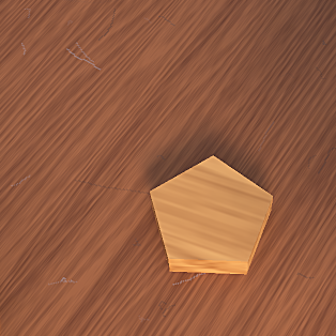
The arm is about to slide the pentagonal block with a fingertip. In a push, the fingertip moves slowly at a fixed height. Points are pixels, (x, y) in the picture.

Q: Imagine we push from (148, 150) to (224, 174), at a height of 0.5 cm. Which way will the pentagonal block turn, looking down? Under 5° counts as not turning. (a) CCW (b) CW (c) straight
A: b
